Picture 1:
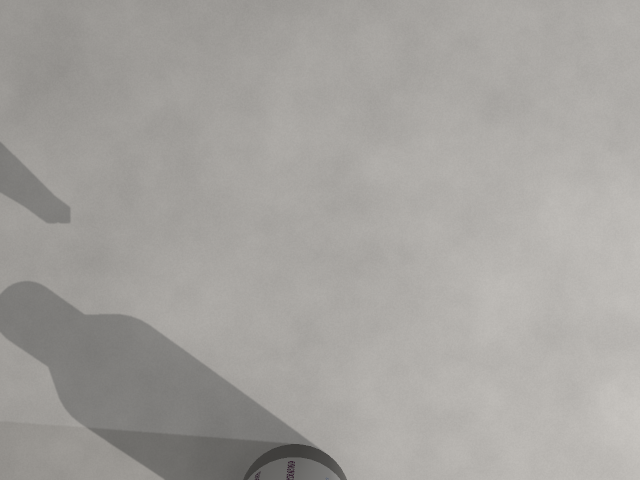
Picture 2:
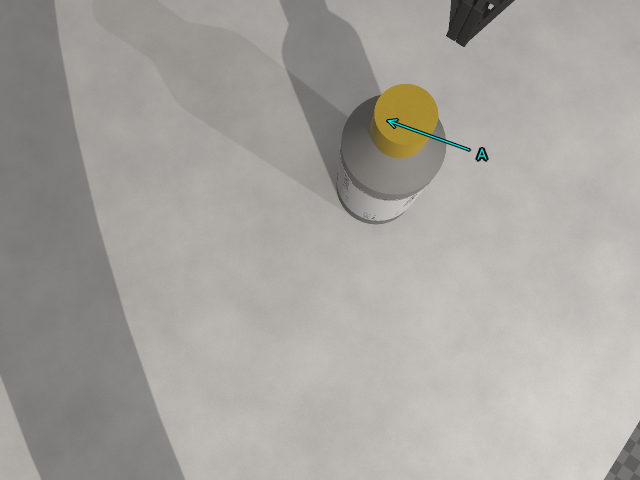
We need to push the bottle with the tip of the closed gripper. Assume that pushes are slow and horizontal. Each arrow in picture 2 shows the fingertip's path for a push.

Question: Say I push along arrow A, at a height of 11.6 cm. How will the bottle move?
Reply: It starts to tip over.
